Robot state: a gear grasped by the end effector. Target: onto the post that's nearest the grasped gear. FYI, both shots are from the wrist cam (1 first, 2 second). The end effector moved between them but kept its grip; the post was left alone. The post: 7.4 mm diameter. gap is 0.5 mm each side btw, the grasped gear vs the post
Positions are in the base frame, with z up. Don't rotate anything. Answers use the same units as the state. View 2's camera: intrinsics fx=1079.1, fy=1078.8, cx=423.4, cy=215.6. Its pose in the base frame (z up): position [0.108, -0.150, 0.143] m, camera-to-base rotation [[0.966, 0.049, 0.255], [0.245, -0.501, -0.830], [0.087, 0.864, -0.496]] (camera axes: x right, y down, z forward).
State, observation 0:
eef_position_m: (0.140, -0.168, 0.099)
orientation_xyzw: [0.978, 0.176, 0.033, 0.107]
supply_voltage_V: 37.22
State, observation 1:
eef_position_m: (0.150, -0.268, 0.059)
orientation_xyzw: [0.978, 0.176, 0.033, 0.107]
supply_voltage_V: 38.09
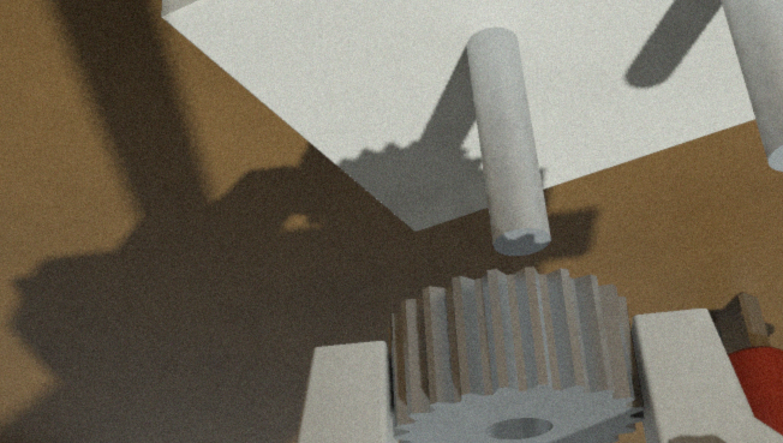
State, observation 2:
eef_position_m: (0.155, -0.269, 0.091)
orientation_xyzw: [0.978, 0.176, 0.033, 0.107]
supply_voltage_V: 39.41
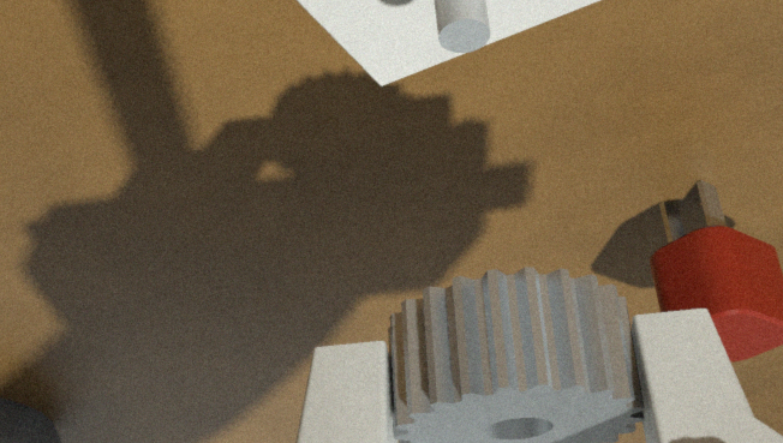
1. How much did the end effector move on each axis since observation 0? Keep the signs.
(0.015, -0.101, -0.008)

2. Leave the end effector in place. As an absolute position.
(0.155, -0.269, 0.091)
